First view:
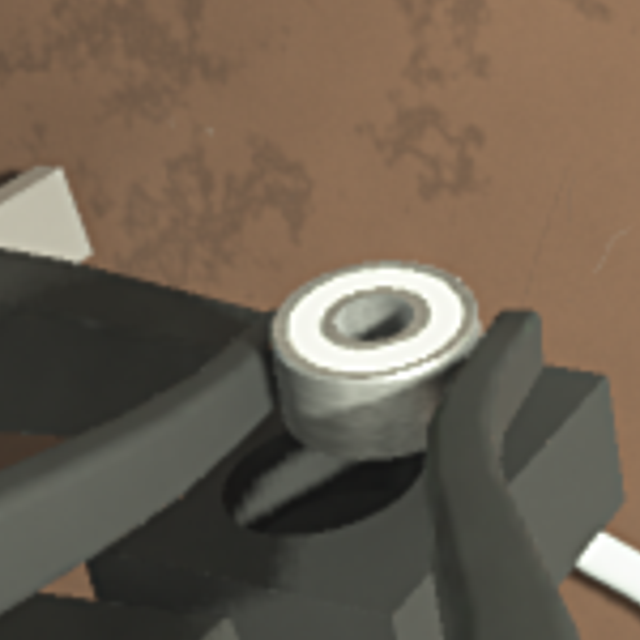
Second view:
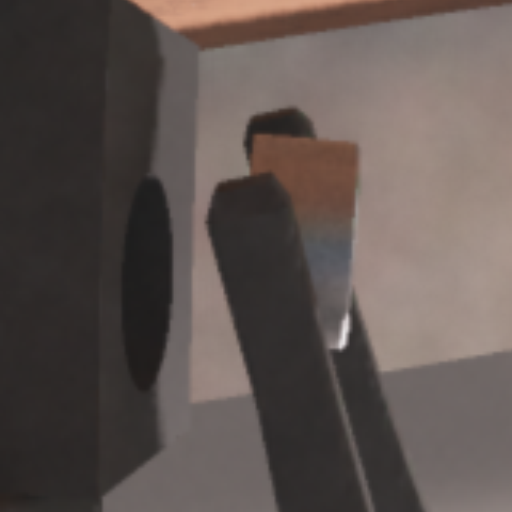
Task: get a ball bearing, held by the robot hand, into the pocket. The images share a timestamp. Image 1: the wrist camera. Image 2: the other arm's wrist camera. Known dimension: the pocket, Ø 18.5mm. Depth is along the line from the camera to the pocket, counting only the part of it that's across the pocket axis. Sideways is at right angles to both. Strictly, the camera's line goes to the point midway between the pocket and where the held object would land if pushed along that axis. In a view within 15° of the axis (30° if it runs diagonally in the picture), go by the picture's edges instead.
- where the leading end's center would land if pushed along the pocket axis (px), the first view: (397, 458)
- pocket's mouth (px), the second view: (149, 282)
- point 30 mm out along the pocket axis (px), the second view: (510, 294)
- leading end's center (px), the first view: (384, 394)
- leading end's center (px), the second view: (247, 237)
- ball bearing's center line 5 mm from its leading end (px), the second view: (304, 242)
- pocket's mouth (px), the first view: (325, 473)
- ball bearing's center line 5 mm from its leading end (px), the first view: (379, 351)
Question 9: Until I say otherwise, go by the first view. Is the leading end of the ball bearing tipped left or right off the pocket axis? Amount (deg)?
left, 3 degrees
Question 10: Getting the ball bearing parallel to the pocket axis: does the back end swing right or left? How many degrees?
left, 3 degrees
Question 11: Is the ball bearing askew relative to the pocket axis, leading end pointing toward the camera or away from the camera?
away
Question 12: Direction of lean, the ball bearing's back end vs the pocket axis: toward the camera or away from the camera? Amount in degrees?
toward, 7 degrees
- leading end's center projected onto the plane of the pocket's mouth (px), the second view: (164, 235)
